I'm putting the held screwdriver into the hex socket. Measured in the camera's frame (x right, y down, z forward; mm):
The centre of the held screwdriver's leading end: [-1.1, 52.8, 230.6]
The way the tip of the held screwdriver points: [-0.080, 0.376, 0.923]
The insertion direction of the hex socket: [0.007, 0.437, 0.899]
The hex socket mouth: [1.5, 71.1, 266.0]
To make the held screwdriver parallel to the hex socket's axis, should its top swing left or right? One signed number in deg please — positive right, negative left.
-5
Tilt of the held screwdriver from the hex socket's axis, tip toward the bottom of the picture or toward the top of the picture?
Up
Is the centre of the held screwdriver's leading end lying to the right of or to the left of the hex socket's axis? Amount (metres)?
Left, 0.0023 m
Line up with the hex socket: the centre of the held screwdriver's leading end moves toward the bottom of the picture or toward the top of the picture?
Down
